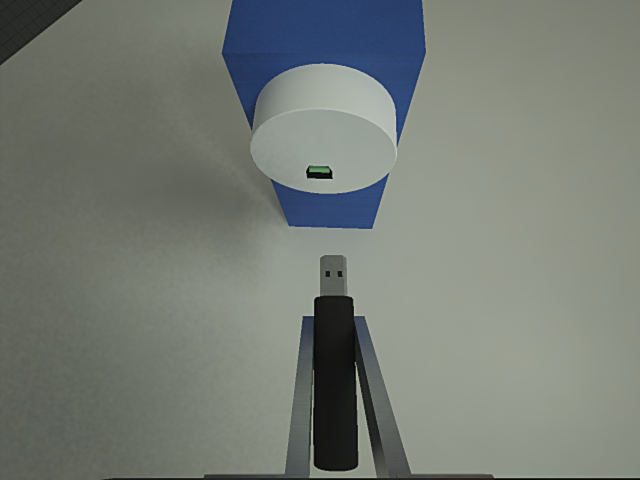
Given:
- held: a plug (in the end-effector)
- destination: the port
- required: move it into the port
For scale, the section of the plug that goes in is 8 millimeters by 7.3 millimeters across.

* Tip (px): (333, 258)
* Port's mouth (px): (319, 172)
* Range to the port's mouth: 10.2 cm
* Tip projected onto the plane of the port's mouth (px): (336, 179)
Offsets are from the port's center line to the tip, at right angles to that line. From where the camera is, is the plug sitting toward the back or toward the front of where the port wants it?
back
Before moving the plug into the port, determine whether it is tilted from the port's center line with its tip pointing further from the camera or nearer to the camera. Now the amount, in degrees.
0°
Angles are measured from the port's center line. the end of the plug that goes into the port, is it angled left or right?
left
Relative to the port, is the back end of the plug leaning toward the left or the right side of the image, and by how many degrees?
Toward the right side, 3 degrees
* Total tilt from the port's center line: 3°
